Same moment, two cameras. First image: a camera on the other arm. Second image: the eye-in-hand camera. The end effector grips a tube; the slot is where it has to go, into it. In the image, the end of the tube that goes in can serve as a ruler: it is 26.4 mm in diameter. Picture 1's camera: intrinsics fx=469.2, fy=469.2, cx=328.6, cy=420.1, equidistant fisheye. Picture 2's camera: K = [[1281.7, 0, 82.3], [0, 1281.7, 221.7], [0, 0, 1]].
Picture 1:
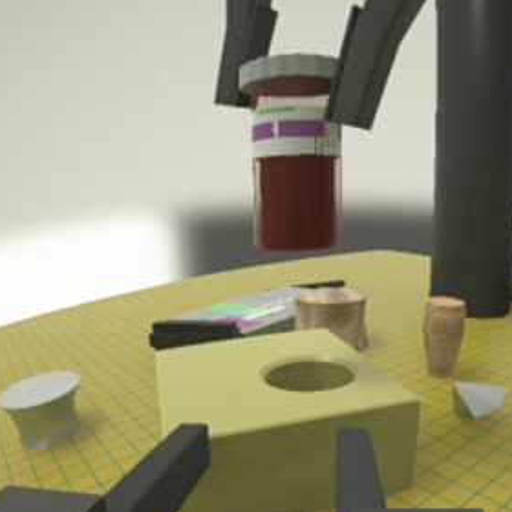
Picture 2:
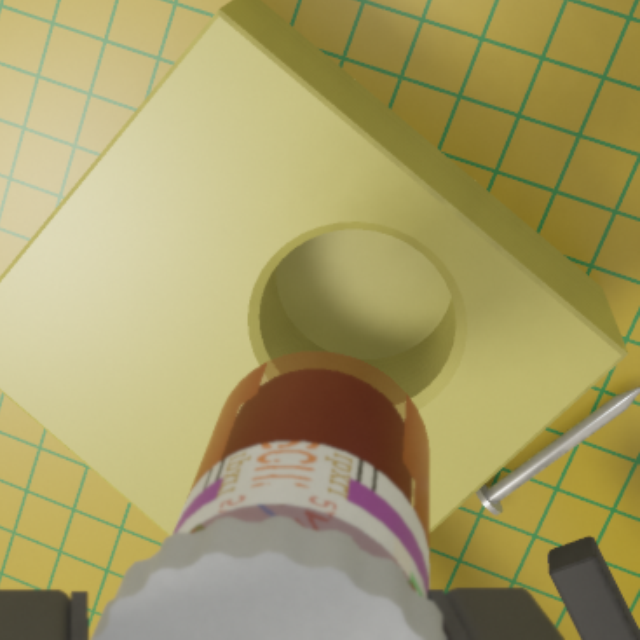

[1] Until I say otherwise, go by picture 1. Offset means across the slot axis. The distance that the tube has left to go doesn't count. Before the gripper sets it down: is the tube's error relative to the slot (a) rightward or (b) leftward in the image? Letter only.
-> b

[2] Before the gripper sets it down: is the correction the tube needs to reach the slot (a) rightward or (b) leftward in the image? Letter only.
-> a

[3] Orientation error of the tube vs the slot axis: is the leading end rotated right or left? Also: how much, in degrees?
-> 0°

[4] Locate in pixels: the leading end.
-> (298, 246)

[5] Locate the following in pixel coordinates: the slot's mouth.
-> (309, 371)

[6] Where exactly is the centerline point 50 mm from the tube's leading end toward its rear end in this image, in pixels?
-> (296, 87)

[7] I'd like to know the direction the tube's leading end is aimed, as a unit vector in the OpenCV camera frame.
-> [0.01, 0.89, 0.46]

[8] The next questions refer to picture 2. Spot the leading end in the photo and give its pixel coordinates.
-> (321, 446)

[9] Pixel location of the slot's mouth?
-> (355, 325)

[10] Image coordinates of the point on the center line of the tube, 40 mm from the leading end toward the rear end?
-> (287, 622)

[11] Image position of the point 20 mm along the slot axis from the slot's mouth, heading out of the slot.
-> (346, 373)

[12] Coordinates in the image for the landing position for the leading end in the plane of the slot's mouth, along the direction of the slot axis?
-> (343, 334)

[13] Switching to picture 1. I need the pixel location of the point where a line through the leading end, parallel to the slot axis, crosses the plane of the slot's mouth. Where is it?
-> (302, 372)
